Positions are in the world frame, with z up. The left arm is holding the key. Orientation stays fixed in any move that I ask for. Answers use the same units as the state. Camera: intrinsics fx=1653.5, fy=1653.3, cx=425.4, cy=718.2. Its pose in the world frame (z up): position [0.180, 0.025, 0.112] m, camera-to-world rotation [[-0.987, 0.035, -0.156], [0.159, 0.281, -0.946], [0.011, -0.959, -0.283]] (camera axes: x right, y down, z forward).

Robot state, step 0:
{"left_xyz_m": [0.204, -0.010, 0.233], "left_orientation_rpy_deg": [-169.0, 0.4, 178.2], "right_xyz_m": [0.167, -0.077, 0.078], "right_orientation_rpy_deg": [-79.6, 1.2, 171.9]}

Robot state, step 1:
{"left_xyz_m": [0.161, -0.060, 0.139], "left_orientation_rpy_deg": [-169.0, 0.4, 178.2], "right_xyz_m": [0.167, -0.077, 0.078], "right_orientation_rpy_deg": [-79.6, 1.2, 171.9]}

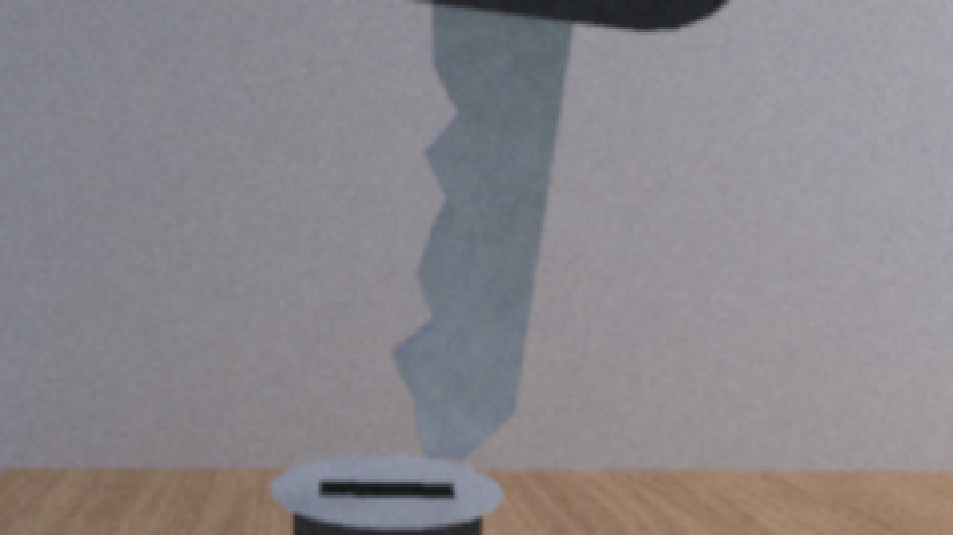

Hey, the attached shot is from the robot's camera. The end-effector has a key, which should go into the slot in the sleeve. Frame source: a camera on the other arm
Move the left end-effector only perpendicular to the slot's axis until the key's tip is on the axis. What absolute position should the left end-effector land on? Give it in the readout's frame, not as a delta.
[0.164, -0.060, 0.139]
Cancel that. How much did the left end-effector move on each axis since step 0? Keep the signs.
[-0.043, -0.050, -0.094]
